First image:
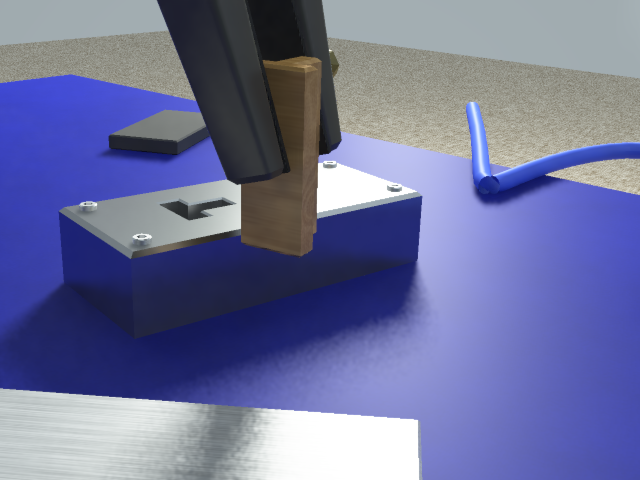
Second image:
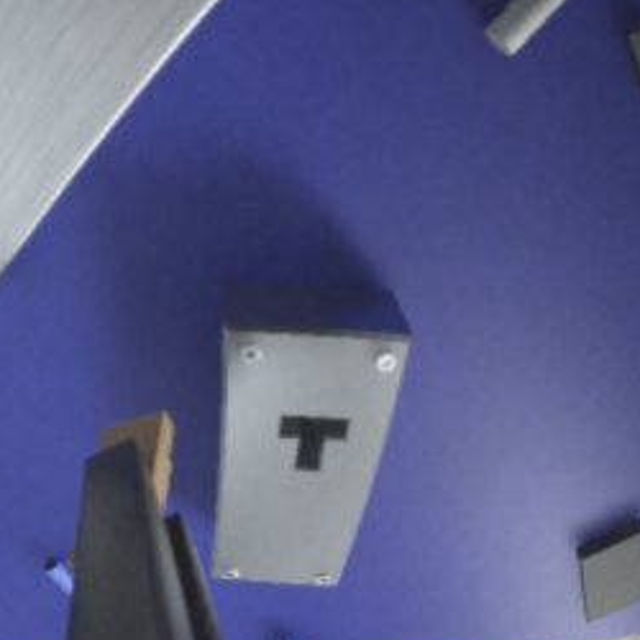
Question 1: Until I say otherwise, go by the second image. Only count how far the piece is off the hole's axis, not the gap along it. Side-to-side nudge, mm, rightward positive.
38.2 mm

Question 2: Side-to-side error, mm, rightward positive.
-38.2 mm

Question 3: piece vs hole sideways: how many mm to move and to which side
38.2 mm, right

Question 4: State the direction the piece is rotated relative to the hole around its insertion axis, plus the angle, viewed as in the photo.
counterclockwise, 22°
